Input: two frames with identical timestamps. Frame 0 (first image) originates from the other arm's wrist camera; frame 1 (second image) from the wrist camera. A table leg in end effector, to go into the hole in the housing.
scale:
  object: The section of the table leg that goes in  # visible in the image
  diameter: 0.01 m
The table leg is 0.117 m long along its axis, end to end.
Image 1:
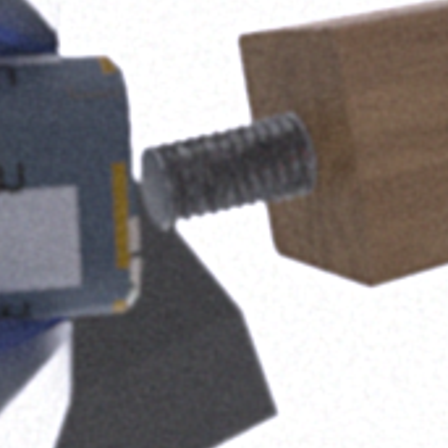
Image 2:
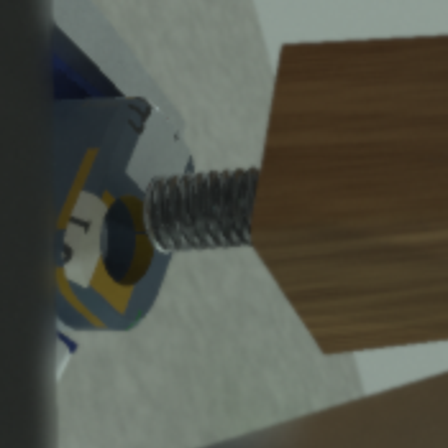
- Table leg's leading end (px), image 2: (159, 214)
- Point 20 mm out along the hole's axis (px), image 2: (277, 238)
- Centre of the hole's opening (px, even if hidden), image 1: (122, 218)
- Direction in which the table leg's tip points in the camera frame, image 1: [-0.95, 0.22, -0.21]
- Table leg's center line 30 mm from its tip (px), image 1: (390, 131)
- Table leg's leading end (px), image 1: (152, 187)
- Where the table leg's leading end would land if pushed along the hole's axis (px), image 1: (122, 189)
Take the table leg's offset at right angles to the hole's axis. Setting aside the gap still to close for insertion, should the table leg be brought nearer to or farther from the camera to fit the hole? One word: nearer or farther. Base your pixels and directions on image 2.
nearer
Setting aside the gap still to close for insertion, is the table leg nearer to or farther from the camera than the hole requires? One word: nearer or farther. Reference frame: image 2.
farther
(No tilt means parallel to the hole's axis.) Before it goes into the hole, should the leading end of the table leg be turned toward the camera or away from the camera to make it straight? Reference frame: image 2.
away
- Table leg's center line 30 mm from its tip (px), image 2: (399, 193)
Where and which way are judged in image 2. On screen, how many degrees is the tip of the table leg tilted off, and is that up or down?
4°, down
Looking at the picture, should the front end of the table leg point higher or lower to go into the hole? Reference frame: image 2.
higher
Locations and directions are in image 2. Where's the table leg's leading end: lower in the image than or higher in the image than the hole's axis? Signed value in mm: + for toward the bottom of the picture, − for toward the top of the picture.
-3.1
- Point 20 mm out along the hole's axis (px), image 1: (292, 205)
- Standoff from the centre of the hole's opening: 3.4 mm
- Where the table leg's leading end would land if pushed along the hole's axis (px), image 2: (134, 215)
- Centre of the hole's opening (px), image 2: (128, 240)
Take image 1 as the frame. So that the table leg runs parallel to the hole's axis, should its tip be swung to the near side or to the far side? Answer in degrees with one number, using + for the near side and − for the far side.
-4
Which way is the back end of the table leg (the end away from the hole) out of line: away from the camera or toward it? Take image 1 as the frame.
Away from the camera
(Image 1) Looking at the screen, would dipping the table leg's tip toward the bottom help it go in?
No
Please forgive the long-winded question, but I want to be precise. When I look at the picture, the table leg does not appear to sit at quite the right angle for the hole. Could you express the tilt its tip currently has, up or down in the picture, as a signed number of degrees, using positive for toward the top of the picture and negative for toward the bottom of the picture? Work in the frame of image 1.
-9°
